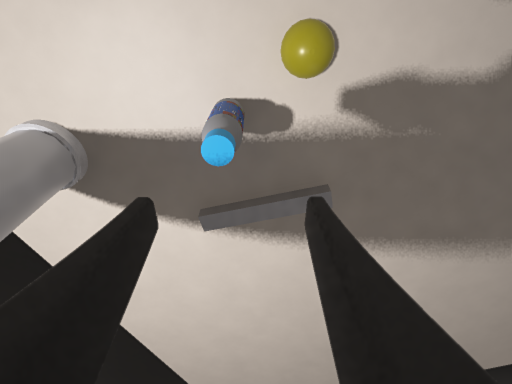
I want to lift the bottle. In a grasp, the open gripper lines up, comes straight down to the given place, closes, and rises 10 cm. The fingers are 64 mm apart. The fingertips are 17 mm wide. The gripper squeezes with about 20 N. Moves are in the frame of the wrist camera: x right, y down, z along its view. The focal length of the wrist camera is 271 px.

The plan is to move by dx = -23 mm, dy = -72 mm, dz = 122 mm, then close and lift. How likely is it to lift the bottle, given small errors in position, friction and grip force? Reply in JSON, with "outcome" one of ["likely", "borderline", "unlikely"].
{"outcome": "unlikely"}

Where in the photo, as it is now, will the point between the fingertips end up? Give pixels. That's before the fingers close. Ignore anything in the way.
(218, 119)

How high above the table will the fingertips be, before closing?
92 mm

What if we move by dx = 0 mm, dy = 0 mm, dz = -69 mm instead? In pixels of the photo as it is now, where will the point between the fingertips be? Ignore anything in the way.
(194, 242)

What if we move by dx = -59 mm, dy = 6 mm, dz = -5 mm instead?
(87, 228)

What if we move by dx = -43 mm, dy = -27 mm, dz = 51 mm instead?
(167, 162)

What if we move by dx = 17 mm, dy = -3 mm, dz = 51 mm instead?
(266, 202)
